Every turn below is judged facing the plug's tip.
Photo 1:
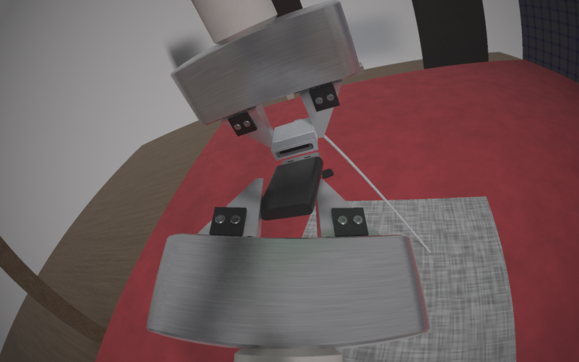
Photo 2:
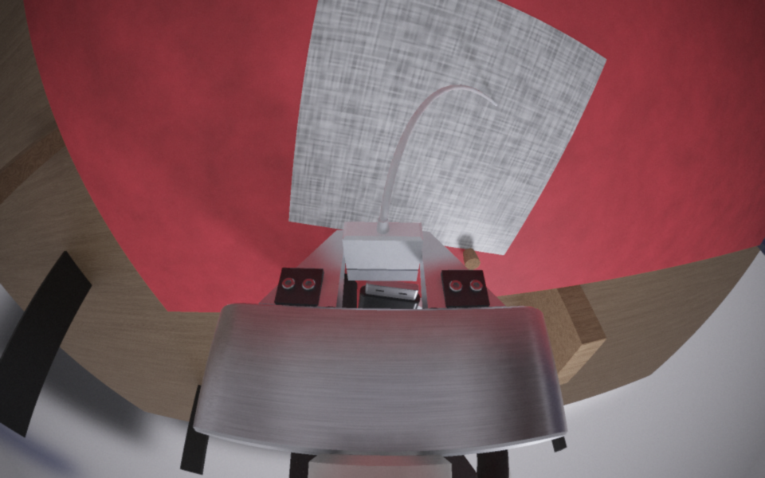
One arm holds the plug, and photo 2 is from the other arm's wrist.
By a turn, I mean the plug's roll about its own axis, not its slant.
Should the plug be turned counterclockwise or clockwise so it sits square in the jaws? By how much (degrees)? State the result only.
24.9° counterclockwise
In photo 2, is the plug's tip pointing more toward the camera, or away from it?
Toward
